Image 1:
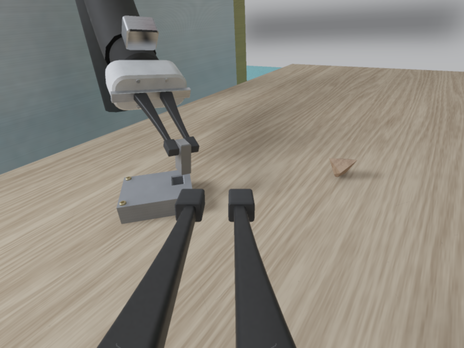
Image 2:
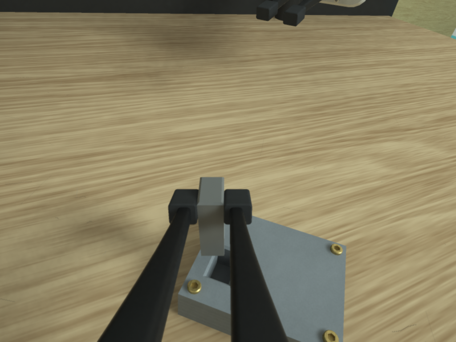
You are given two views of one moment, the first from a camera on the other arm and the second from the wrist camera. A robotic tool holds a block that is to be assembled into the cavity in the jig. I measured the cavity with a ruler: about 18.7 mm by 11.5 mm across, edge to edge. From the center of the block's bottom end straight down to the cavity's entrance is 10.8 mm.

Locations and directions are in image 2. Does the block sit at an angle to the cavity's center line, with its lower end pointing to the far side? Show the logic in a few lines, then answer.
If it were straight, the block would be seen about 38° from end-on
It's seen about 40° from end-on
Its tail end leans 40 - 38 = 2° to the far side, so its lower end points to the near side
So: no
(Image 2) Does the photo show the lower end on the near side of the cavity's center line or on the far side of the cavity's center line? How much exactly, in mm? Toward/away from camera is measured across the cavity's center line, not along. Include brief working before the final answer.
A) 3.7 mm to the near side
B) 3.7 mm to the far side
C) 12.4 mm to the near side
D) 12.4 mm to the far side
Image 2: lower end at (213, 241), cavity at (223, 263)
Image 1: lower end at (183, 171), cavity at (177, 179)
Let g be the gap along the axis, d the offset away from image 2's camera, and s the offset to the right in image 2
s ≈ -6.6 mm
In image 2 it looks 8.9 mm out along the axis: 0.56 g + 0.83 d + 0.03 s = 8.9
In image 1 it looks 8.2 mm out along the axis: 0.87 g - 0.48 d - 0.09 s = 8.2
Solving: g = 10.8 mm, d = 3.7 mm
So: B
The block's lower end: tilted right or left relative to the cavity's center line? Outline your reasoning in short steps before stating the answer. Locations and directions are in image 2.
Lower end at (213, 241)
30 mm back along its center line: (211, 195)
If it were straight, that would be at (219, 197)
The difference has a component of 8.1 px left
At about 2.36 px/mm, that's 8.1 / 2.36 = 3.4 mm
Its tail end leans asin(3.4 / 30) = 7° that way, so its lower end points right
So: right
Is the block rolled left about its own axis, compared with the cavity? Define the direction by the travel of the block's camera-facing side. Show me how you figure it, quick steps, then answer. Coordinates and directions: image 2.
Across its lower end, its midline runs from (204, 241) to (222, 241)
Matched to the cavity, that would run from (205, 239) to (222, 244)
So it's rolled about 18° right
So: no
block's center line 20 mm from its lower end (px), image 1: (182, 154)
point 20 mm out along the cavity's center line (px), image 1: (175, 163)
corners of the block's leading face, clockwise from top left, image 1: (176, 168), (184, 167), (190, 173), (182, 175)
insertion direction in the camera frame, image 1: [0.05, 0.87, 0.49]
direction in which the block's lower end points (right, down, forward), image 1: [-0.06, 0.88, 0.47]
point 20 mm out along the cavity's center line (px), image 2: (228, 238)
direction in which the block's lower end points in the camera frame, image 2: [0.00, 0.79, 0.61]
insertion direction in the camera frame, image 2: [-0.11, 0.76, 0.64]
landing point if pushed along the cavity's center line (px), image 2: (211, 255)
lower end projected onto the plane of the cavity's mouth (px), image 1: (184, 179)
